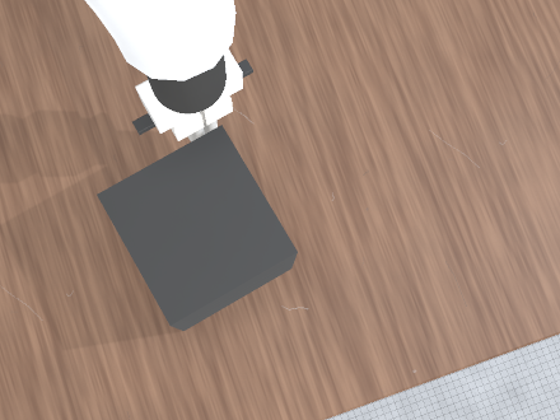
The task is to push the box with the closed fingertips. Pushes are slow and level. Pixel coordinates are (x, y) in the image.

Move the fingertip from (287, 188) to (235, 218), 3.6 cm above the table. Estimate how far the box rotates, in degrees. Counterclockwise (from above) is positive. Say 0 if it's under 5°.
0
